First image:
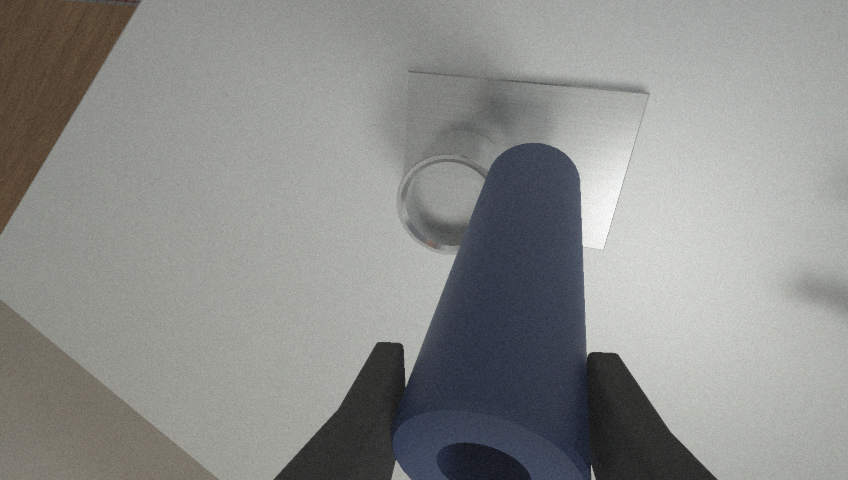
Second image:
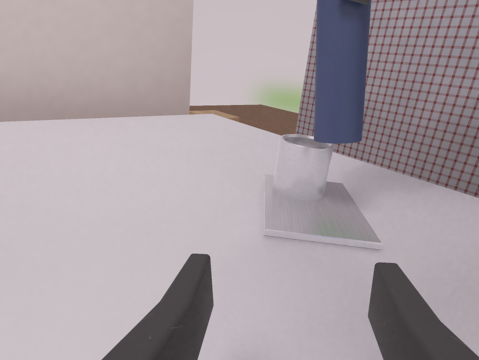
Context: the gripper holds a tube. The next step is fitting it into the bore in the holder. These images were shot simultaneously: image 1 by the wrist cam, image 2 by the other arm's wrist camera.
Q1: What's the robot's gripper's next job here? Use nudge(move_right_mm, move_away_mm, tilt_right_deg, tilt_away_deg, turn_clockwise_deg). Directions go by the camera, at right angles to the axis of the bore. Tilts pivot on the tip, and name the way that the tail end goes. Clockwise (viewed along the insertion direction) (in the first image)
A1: nudge(-32.8, 19.5, 4, -9, 0)
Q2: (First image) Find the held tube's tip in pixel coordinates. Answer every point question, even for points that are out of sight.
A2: (531, 186)
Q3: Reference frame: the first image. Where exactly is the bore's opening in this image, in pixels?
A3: (448, 207)
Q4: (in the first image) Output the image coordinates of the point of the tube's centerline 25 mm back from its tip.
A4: (526, 217)
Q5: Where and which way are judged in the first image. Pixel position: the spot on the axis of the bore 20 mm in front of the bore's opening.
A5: (441, 224)
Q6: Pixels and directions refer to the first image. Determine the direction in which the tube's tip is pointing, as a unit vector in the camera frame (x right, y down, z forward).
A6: [0.28, -0.54, 0.79]
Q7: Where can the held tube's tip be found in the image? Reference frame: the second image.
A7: (337, 139)
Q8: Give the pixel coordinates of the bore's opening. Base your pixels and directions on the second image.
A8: (306, 140)
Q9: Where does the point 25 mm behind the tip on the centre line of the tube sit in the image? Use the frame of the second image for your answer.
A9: (338, 107)
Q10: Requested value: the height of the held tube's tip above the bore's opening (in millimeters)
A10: 10.9
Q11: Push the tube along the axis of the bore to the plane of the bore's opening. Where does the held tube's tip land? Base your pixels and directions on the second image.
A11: (334, 152)
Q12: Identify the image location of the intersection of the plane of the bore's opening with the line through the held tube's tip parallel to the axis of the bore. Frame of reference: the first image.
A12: (531, 178)
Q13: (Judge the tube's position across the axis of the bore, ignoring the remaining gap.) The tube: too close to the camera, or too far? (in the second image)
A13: Too close
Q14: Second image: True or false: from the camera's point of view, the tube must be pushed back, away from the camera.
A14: True
